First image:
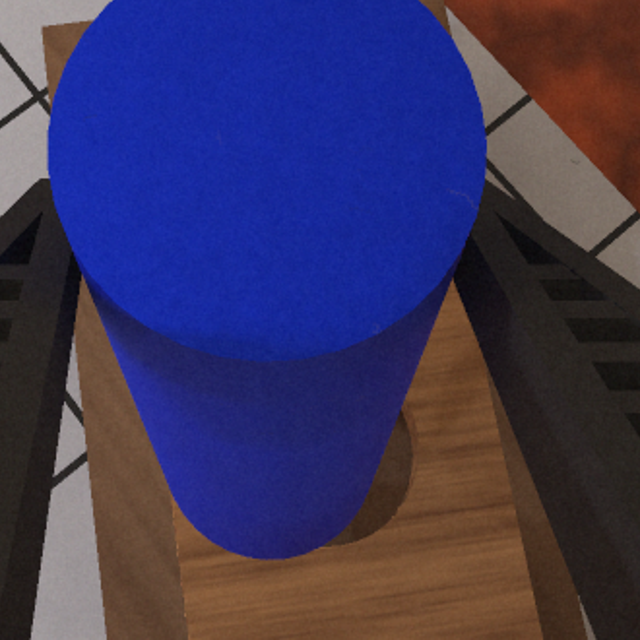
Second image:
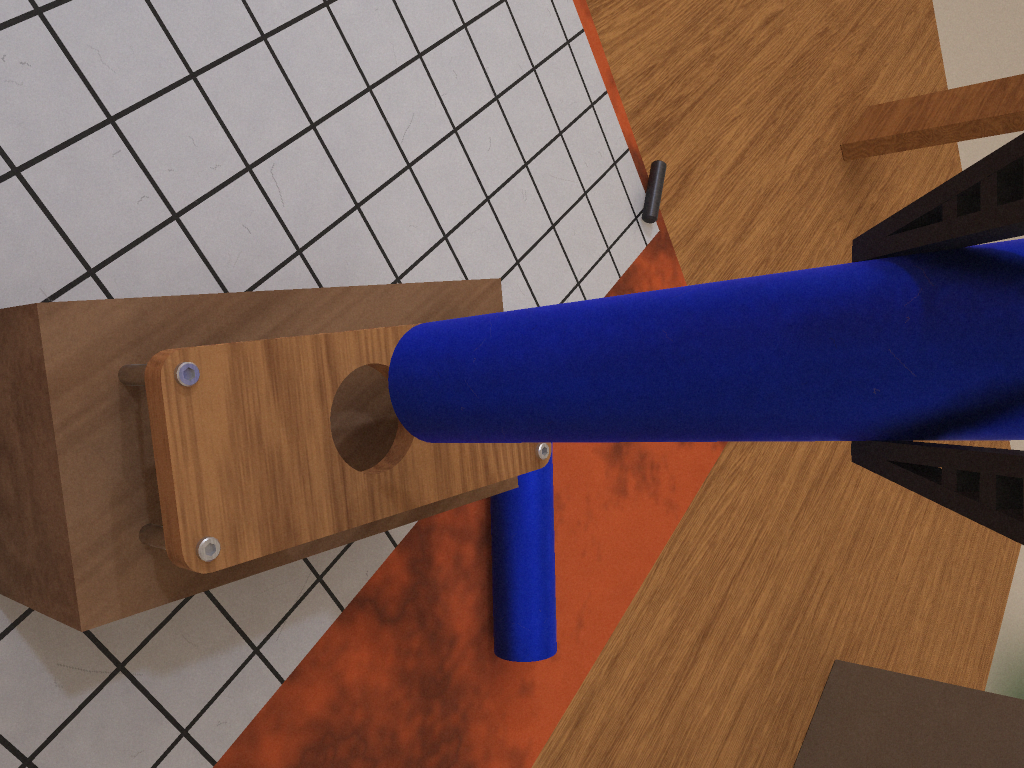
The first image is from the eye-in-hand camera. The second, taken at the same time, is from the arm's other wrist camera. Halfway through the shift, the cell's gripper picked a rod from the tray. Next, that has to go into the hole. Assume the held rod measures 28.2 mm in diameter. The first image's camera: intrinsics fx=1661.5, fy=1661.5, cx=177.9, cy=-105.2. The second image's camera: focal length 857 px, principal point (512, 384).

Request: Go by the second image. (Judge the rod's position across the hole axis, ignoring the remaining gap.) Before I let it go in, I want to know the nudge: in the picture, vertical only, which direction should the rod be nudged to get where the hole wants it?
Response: Down

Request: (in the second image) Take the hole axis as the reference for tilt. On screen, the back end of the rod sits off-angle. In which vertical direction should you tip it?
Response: Down

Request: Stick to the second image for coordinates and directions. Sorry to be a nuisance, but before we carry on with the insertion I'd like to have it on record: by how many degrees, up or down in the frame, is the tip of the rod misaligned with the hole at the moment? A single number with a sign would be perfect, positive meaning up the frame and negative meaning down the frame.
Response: -3°

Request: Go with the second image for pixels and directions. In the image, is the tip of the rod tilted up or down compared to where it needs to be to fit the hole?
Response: down

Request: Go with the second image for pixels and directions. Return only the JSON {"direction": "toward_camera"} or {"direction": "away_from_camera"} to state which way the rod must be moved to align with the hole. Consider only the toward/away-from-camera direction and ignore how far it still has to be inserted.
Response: {"direction": "away_from_camera"}
